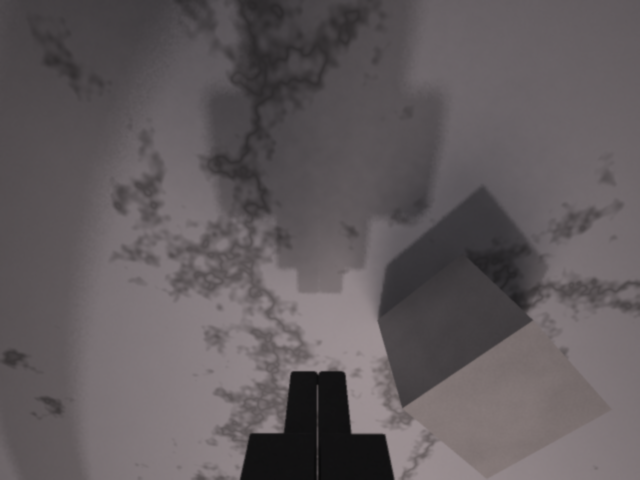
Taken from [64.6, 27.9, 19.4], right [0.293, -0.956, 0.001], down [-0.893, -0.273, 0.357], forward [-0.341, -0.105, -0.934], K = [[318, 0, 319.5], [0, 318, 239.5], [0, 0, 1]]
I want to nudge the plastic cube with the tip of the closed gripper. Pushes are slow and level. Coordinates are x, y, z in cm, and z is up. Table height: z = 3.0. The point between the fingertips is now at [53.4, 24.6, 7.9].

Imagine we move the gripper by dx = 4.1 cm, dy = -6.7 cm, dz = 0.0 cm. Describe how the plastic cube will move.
It slides, and turns clockwise by about 25° (seen from above).
